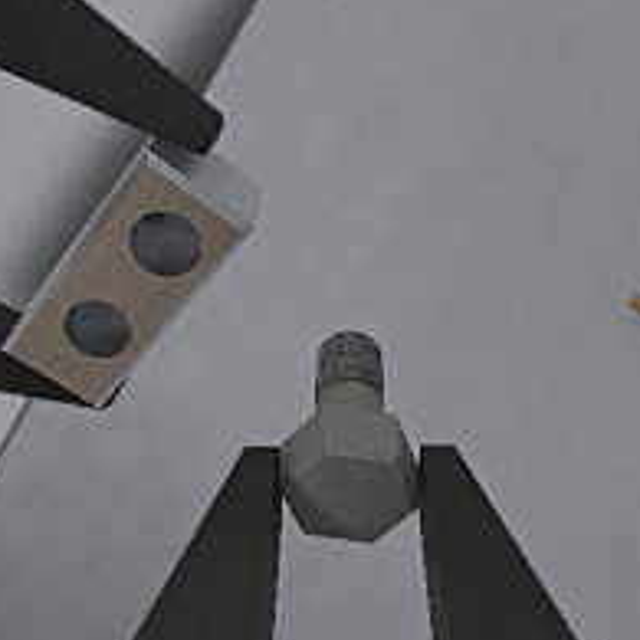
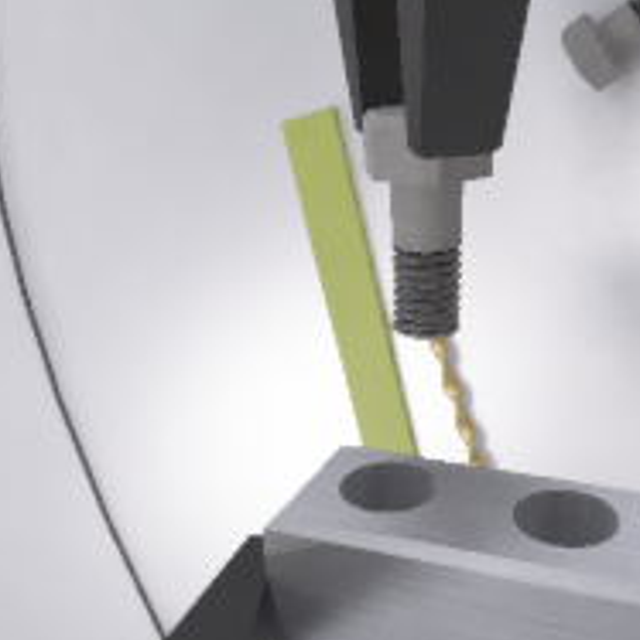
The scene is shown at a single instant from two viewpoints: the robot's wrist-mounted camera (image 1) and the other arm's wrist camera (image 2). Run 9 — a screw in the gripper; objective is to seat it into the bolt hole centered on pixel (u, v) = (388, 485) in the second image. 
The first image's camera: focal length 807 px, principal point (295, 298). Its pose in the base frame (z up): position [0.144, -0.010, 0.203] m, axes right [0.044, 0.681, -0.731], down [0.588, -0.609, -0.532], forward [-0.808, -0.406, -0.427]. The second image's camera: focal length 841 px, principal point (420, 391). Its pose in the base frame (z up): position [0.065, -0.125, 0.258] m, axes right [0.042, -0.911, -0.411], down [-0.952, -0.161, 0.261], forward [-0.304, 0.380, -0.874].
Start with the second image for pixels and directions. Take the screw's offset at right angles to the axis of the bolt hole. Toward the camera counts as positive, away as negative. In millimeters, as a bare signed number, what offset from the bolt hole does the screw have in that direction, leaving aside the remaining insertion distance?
-37.7

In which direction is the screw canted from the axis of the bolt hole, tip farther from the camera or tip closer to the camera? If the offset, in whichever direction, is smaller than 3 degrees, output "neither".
neither
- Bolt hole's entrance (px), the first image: (165, 244)
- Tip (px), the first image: (349, 355)
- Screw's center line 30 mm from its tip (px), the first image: (349, 471)
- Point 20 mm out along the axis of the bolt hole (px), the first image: (142, 301)
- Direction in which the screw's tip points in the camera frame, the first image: [0.06, -0.52, 0.85]
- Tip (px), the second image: (426, 329)
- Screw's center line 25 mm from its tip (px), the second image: (426, 183)
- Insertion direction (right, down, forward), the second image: [0.01, 0.91, 0.41]
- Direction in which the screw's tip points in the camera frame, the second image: [0.00, 0.91, 0.42]
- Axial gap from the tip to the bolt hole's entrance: 8.9 mm
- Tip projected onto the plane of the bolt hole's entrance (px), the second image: (427, 375)
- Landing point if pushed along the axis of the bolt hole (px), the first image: (349, 329)
